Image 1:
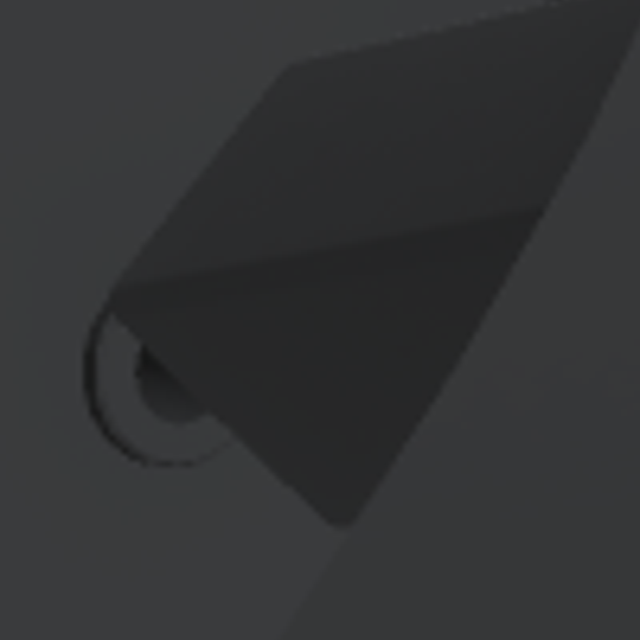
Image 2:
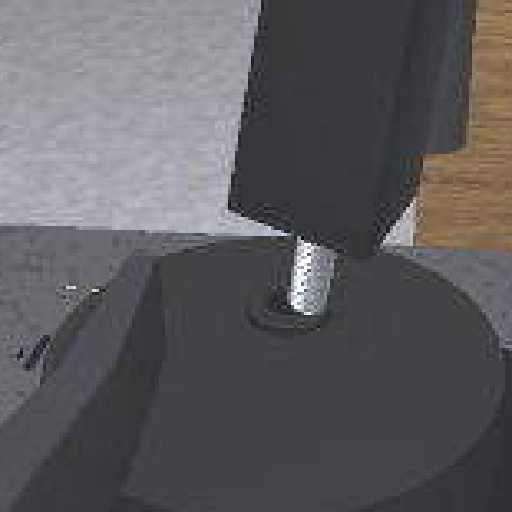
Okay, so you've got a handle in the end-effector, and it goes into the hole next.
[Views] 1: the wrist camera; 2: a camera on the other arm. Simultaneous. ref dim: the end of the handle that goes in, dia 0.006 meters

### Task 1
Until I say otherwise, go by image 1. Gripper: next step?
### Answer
Tilt the handle's back end 8 degrees toward the bottom of the picture and 7 degrees to the far side, pivoting on its tip. Shift the handle 3.3 mm toward the bottom of the picture and 2.3 mm to the far side. Then guide it straight in.

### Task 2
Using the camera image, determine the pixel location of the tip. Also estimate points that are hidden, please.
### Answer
(174,319)

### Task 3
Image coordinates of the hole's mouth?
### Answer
(181,370)

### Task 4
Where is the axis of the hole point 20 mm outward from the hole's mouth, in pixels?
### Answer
(358,398)

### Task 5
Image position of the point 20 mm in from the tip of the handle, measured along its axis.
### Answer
(323,293)

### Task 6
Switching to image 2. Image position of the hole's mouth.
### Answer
(289,301)

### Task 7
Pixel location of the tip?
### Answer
(307,302)

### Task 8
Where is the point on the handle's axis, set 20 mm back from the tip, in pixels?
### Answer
(325,196)

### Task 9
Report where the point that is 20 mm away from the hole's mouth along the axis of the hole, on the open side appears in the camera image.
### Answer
(286,189)

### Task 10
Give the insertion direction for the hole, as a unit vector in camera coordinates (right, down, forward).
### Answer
[-0.01, 0.82, 0.57]

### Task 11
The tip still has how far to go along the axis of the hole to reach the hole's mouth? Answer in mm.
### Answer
1.7 mm

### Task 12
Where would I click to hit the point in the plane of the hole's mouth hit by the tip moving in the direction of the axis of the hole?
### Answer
(307,311)

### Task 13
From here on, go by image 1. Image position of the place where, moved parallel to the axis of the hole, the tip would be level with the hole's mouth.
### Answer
(161,317)
